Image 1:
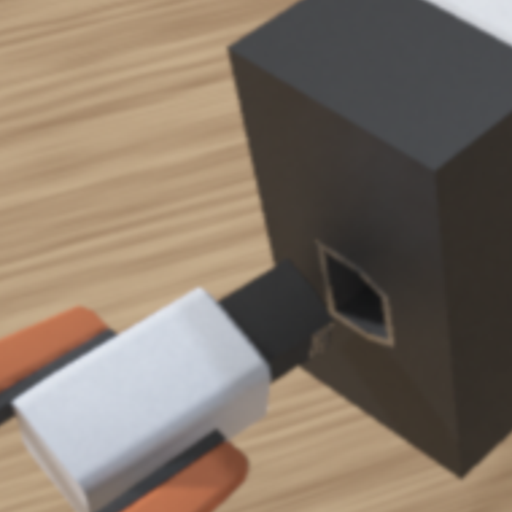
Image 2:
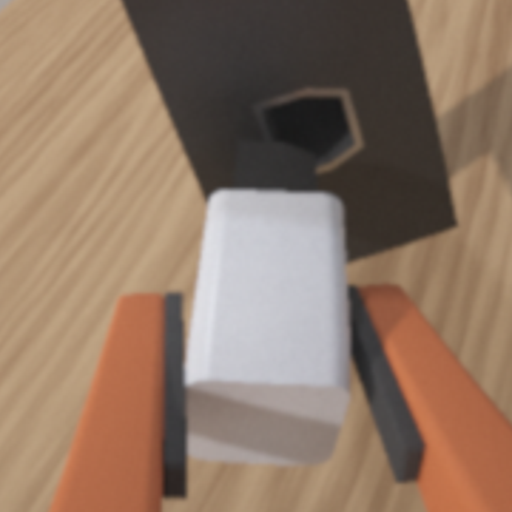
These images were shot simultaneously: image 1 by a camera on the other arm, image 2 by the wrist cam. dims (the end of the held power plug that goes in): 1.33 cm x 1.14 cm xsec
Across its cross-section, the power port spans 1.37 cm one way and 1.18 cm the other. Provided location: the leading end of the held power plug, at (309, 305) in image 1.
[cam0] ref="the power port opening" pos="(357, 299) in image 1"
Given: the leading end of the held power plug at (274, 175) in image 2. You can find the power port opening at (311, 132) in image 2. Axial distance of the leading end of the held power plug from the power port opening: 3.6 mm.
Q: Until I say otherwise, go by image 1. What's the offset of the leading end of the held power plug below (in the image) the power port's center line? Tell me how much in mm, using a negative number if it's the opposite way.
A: -3.8
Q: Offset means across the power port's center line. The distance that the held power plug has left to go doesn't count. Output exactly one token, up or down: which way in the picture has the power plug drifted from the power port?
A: up
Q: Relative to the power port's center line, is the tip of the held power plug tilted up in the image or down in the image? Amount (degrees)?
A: Down, 6°
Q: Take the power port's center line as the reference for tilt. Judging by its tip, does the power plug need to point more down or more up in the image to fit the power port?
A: up
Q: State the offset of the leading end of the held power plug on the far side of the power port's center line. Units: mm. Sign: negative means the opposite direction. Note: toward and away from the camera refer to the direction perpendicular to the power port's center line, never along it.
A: 6.7
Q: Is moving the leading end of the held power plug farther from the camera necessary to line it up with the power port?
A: No
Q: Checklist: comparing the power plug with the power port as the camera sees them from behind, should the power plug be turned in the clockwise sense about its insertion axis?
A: No
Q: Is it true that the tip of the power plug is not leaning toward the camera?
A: No
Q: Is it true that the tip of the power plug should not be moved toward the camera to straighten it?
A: Yes
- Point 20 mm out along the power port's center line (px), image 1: (257, 379)
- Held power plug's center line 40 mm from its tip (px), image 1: (76, 452)
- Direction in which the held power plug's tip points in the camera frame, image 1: [0.72, -0.53, 0.44]
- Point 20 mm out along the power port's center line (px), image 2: (333, 218)
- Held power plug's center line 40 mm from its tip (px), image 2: (264, 399)
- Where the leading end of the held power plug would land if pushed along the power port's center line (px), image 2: (272, 161)
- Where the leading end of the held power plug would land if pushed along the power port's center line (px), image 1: (326, 292)
